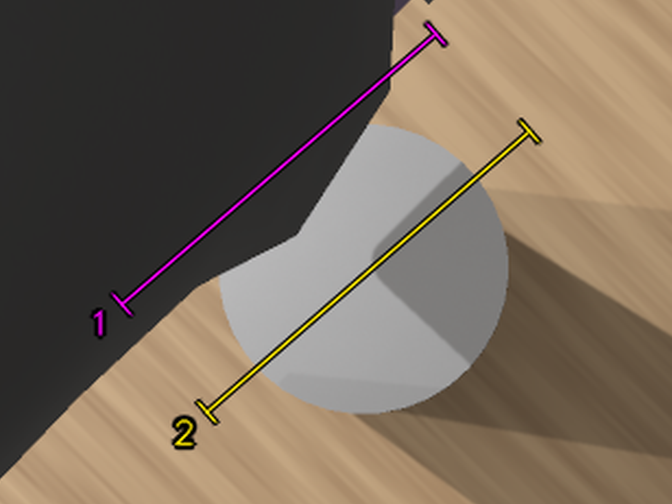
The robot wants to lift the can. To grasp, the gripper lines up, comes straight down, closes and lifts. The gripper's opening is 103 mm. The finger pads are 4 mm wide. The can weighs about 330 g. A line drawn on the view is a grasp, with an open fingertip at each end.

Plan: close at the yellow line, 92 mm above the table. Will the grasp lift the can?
Yes
